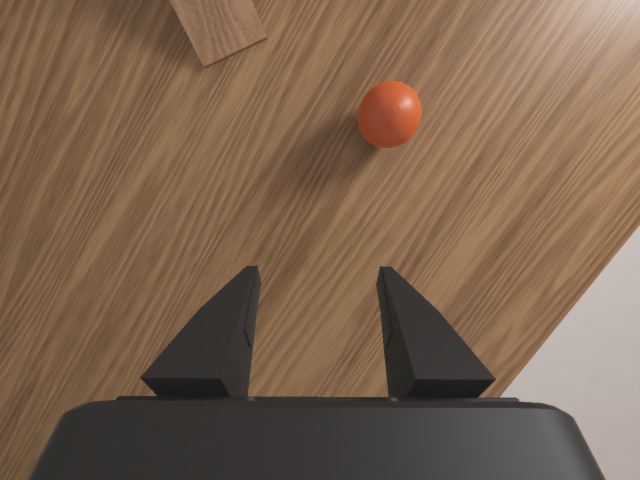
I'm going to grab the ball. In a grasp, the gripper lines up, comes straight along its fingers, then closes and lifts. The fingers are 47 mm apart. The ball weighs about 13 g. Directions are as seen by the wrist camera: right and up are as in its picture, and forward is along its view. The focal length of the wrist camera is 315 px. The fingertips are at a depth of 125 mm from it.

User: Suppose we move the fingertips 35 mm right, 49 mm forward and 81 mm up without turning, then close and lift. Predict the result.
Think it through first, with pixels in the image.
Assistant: Open fingertips: (340, 118) and (425, 119)
Their height above the table: 21 mm
Way in: clear.
The fingers overlap it by 13 mm from their tips.
Width at the pads: 33 mm
Once gripped, the pads press on it about 15° from head-on.
Weight: about 13 g
Center of mass: (388, 115)
The pads can hold that.
Answer: It's held firmly, and lifts cleanly.

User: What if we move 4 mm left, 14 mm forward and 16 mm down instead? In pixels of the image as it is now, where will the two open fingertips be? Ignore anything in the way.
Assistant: (256, 306) and (362, 306)

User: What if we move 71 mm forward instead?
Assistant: (281, 262) and (357, 262)

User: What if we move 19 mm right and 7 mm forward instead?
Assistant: (309, 272) and (421, 273)
